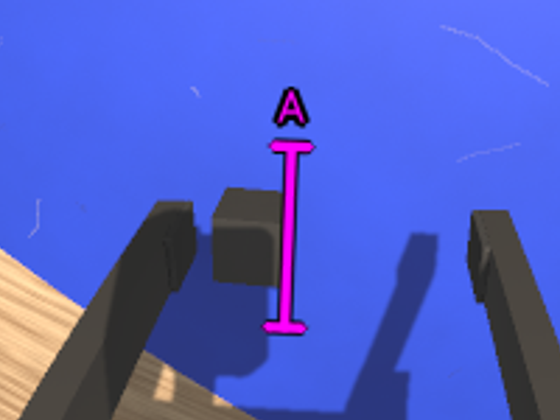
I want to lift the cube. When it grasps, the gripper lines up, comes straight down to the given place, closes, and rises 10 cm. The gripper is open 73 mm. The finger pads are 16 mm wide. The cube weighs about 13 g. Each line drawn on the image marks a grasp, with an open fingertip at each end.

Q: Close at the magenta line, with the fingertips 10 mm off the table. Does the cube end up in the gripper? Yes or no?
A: Yes
